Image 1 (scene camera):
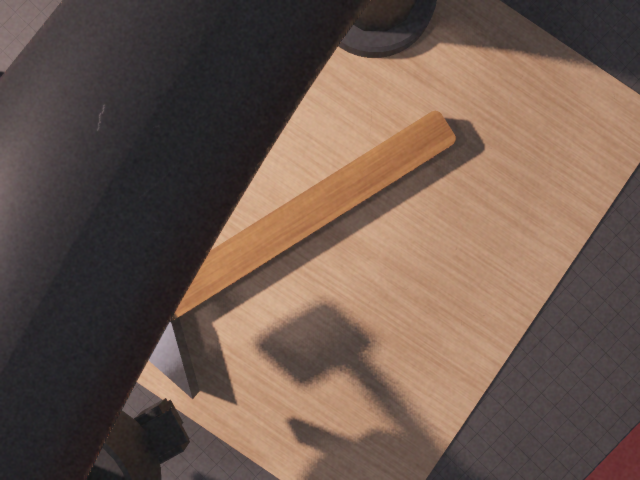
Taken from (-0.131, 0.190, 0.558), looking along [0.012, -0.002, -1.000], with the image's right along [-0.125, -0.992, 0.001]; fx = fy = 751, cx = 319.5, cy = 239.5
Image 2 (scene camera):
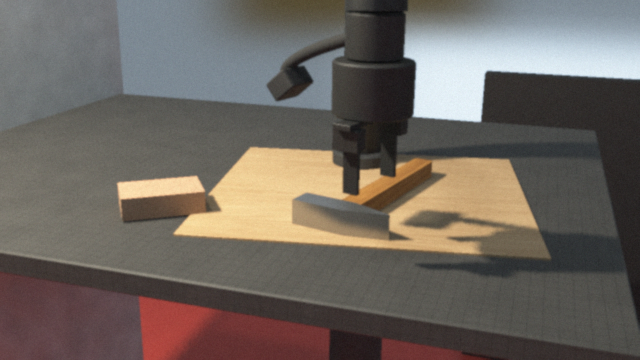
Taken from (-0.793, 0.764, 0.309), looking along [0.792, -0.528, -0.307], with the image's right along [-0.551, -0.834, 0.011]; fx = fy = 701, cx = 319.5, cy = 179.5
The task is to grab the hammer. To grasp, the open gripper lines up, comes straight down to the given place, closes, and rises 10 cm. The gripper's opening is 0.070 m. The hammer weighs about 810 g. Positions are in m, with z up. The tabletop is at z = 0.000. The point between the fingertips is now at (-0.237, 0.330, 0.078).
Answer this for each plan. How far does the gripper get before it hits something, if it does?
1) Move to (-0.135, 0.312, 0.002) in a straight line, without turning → About 0.092 m
